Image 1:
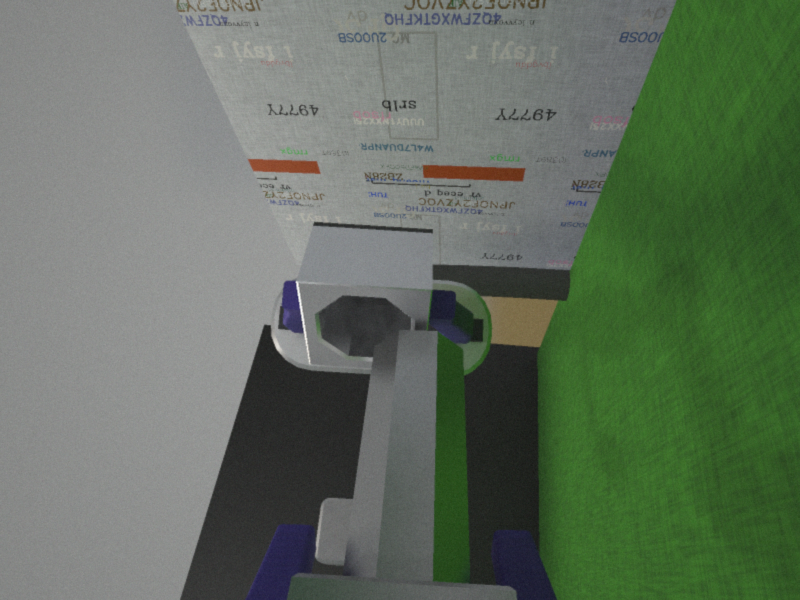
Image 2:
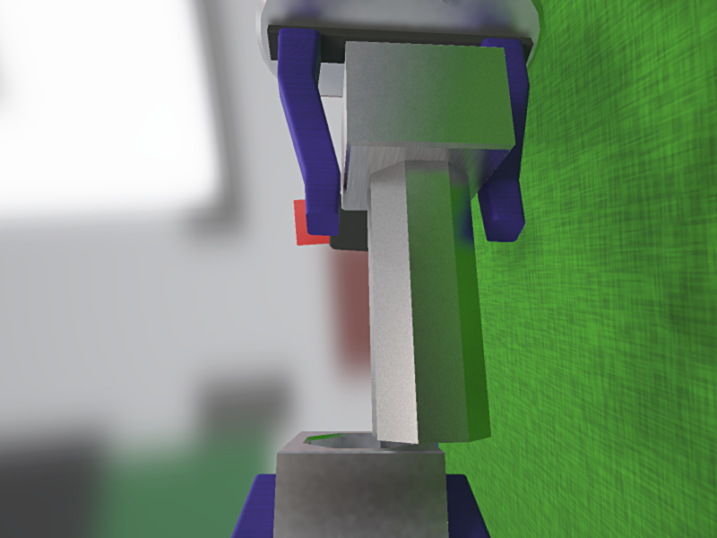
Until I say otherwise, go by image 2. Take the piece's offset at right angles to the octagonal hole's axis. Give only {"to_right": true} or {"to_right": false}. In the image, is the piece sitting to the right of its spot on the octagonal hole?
{"to_right": true}
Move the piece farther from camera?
Yes
